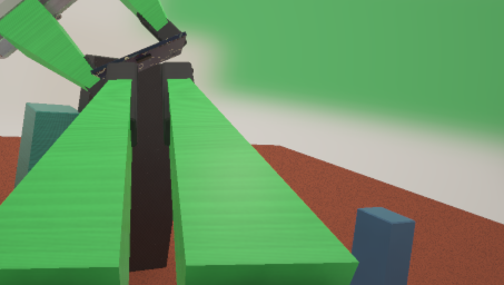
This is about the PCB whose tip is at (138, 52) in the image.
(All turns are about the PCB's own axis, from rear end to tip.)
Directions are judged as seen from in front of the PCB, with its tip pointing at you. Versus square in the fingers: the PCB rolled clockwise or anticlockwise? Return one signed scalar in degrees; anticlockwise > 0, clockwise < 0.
-17.9
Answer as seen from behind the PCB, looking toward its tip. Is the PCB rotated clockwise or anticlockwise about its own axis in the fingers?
anticlockwise
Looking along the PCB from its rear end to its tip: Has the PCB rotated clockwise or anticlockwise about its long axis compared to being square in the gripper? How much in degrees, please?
17.9° anticlockwise
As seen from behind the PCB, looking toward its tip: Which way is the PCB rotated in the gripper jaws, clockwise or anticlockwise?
anticlockwise
